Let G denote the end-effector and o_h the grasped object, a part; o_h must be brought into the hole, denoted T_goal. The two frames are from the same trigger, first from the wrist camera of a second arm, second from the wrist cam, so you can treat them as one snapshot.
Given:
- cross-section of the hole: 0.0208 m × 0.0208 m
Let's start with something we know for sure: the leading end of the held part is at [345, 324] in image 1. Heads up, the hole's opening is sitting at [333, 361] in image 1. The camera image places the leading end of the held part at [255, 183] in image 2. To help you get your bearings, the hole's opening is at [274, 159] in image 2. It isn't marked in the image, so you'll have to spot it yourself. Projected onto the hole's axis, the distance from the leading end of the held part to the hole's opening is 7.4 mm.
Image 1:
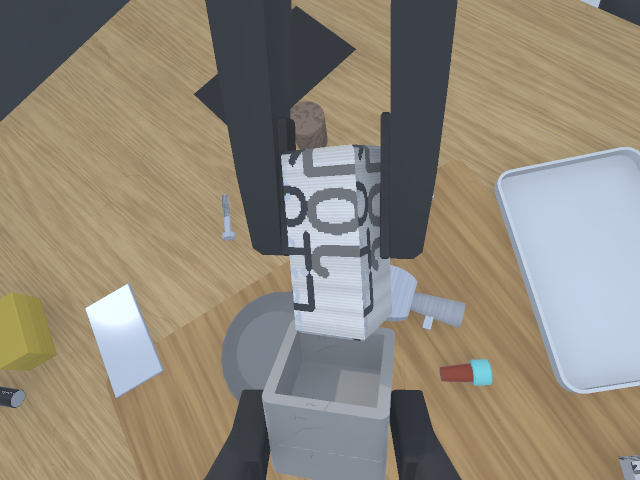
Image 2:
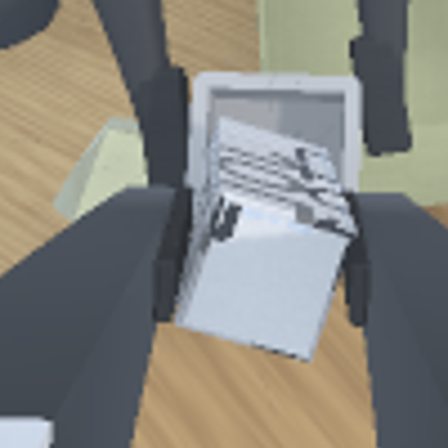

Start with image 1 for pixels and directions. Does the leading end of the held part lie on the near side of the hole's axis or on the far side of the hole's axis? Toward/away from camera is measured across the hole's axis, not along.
far side
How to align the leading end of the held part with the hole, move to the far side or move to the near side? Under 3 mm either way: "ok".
near side
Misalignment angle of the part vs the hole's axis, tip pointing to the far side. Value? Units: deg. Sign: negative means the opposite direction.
-20
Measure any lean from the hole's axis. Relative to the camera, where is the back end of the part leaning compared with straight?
Away from the camera
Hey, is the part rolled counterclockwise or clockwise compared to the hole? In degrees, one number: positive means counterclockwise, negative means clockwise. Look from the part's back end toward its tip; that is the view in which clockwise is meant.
-16
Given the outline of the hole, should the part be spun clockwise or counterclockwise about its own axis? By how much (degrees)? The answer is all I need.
counterclockwise, 16°
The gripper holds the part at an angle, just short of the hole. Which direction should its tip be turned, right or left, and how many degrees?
Left, 2 degrees
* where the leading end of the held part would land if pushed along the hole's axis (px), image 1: [346, 349]
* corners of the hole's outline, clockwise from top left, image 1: [299, 325], [384, 334], [376, 408], [274, 393]
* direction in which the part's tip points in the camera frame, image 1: [0.07, 0.98, 0.16]
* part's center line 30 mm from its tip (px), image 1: [336, 187]
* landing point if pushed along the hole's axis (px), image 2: [258, 186]
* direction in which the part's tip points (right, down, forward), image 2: [-0.12, -0.08, 0.99]
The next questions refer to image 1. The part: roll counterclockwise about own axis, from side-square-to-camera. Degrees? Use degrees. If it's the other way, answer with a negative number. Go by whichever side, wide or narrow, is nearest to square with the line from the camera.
-27
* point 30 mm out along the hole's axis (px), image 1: [329, 244]
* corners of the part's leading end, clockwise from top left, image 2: [223, 121], [318, 150], [286, 244], [191, 215]
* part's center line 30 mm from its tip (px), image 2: [263, 255]
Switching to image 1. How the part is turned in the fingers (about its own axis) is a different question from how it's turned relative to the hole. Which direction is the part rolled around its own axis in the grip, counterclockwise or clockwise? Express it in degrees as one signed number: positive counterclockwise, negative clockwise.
-16
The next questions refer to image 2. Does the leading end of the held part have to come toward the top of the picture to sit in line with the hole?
yes
